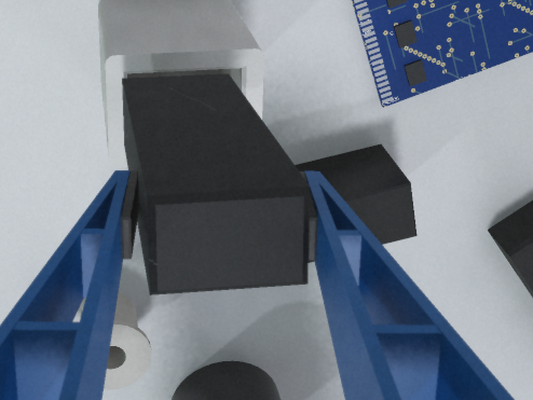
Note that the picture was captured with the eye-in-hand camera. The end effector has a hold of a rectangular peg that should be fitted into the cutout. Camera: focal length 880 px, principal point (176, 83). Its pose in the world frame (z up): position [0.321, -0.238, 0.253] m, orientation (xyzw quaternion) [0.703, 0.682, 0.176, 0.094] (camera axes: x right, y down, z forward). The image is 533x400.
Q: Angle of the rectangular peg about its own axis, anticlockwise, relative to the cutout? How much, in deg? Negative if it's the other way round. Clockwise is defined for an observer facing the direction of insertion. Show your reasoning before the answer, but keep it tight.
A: Across its leading end, its midline runs from (127, 111) to (223, 106)
Matched to the cutout, that would run from (127, 111) to (223, 106)
So it's rolled about 0°
Final answer: 0

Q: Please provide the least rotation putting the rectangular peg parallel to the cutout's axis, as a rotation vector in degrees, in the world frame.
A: [0, 8, 0]

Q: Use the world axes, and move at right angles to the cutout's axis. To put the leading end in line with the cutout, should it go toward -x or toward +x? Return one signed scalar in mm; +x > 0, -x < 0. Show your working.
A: Move to the right ≈ 2.3 mm, along [-0.27, 0.96, 0.00]
Move away from the viewer ≈ 4.9 mm, along [0.96, 0.27, 0.00]
x: 2.3 × -0.27 + 4.9 × 0.96 = 4.1 mm
Final answer: +4.1

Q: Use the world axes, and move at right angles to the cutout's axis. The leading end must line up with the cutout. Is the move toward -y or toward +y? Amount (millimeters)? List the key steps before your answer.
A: Move to the right ≈ 2.3 mm, along [-0.27, 0.96, 0.00]
Move away from the viewer ≈ 4.9 mm, along [0.96, 0.27, 0.00]
y: 2.3 × 0.96 + 4.9 × 0.27 = 3.5 mm
Final answer: 3.5 mm +y

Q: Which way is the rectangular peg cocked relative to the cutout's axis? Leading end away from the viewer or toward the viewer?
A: away

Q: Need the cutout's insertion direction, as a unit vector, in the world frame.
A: [0.00, 0.00, -1.00]

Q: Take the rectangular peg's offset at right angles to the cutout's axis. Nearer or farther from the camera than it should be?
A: nearer

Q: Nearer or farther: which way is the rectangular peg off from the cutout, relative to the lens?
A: Nearer

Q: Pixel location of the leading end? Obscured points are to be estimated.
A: (175, 108)

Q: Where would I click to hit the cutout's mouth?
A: (185, 109)

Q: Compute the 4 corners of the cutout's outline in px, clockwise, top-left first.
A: (127, 75), (242, 69), (241, 142), (129, 148)

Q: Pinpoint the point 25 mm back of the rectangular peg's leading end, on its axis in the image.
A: (188, 139)

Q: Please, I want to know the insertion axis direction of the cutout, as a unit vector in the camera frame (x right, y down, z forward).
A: [-0.12, -0.37, 0.92]

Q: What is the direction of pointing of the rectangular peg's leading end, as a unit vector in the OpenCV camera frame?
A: [-0.11, -0.24, 0.96]

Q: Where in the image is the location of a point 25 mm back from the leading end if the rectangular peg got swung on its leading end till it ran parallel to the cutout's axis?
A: (189, 154)

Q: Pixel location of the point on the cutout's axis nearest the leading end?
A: (190, 123)

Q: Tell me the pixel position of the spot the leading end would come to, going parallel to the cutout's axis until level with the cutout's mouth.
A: (171, 95)
